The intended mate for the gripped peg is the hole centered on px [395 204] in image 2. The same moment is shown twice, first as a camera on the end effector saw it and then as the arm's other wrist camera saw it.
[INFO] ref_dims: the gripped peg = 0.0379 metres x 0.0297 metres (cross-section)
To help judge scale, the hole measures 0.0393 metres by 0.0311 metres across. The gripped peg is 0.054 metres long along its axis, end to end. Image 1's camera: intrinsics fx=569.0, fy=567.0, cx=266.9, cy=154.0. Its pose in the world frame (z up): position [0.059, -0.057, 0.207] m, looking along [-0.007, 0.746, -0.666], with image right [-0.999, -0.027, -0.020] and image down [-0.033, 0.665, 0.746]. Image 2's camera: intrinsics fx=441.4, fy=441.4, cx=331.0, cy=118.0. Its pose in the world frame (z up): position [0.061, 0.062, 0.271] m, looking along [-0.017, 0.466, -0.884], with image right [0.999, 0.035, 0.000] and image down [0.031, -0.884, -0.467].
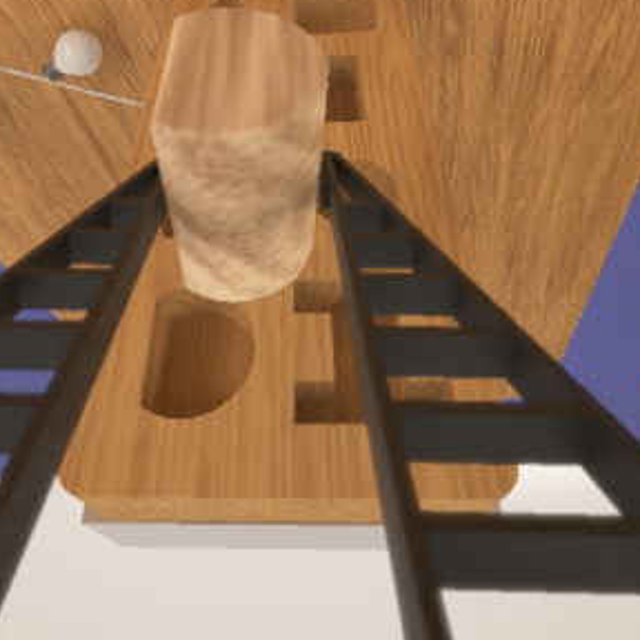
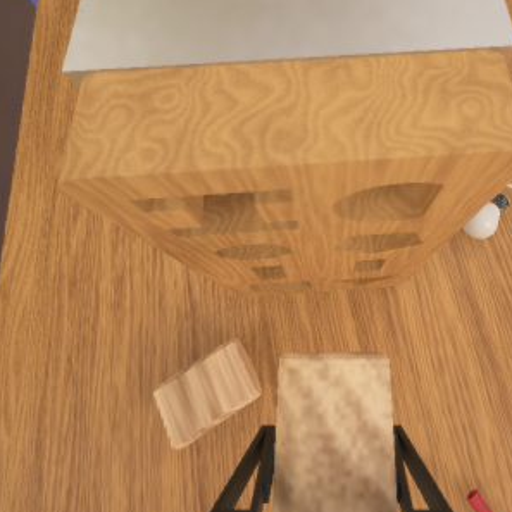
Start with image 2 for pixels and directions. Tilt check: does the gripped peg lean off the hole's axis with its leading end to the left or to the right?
right
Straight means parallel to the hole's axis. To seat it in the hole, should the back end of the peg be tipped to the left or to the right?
right
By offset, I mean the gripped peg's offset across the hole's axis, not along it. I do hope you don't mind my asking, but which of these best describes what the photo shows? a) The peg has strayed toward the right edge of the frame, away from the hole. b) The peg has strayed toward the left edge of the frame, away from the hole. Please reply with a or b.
b
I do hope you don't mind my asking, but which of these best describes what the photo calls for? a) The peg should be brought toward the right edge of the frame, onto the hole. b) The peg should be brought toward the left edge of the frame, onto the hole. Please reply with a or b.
a
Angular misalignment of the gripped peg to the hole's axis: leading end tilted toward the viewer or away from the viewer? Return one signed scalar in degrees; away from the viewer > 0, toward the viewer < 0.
0
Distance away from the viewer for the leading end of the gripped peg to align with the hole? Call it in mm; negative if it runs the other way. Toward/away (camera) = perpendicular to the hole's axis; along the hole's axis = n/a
-10
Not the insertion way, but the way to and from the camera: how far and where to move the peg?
10 mm closer to the camera
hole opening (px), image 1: (187, 347)
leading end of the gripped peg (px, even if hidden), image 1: (237, 235)
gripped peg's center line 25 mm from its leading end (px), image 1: (231, 169)
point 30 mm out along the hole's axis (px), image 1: (166, 298)
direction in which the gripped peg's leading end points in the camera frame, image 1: [0.01, 0.68, 0.74]
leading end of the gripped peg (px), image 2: (345, 353)
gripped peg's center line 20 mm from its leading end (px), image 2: (346, 437)
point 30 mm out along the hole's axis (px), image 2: (410, 311)
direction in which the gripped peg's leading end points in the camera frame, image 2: [0.00, -0.89, 0.46]
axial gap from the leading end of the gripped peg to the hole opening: 39 mm
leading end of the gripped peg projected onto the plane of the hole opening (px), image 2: (335, 219)
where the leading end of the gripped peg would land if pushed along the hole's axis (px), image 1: (252, 307)
